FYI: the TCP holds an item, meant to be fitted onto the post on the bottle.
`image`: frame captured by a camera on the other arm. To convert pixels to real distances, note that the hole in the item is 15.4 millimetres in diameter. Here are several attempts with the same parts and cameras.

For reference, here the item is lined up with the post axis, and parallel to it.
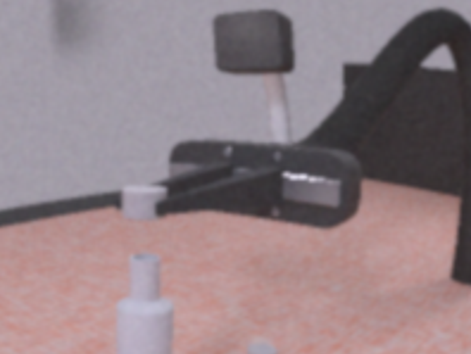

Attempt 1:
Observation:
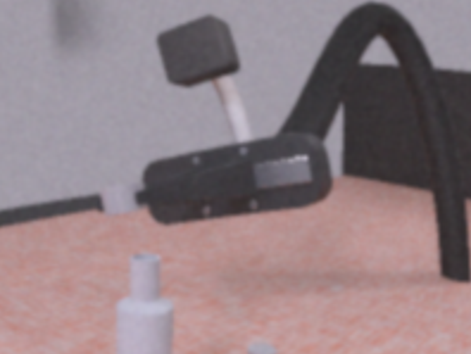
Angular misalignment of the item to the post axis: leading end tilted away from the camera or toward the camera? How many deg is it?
Toward, 8.8°
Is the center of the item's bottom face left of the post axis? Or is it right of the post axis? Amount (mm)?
Left, 8.2 mm
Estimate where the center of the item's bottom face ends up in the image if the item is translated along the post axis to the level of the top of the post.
(127, 254)
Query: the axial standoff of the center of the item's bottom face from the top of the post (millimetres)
20.6 mm

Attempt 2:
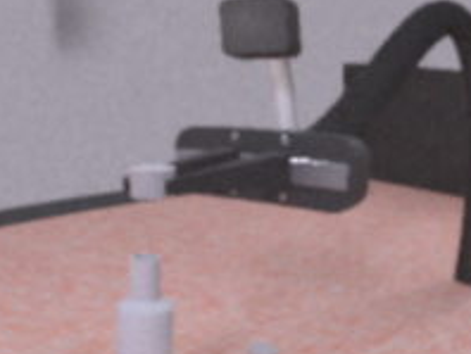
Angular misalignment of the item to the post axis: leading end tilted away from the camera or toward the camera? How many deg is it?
Away, 2.0°
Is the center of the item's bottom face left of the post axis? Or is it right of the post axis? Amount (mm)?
Right, 4.0 mm
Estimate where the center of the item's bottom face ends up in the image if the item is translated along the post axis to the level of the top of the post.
(153, 258)
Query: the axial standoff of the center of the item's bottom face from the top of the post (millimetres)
29.5 mm

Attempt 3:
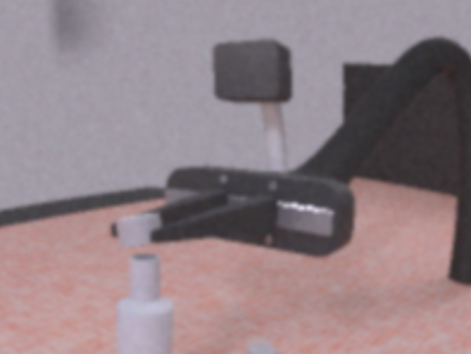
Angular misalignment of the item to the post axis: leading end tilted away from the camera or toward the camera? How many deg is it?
Toward, 7.8°
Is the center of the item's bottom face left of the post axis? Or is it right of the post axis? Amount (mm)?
Left, 1.6 mm
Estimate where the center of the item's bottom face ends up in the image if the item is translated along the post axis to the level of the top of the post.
(141, 256)
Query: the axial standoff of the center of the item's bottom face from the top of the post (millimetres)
6.4 mm

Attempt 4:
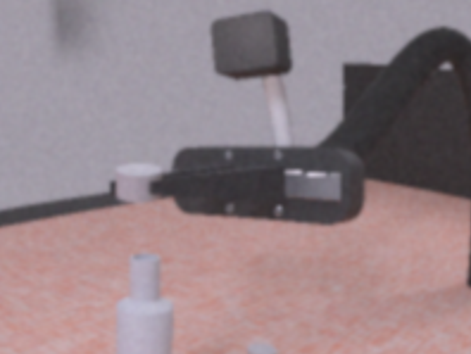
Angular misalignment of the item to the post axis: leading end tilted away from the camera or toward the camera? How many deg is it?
Away, 9.4°
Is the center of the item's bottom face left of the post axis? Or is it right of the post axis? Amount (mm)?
Left, 2.5 mm
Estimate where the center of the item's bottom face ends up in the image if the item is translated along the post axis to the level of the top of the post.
(139, 256)
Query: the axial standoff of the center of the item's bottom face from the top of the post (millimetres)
28.8 mm
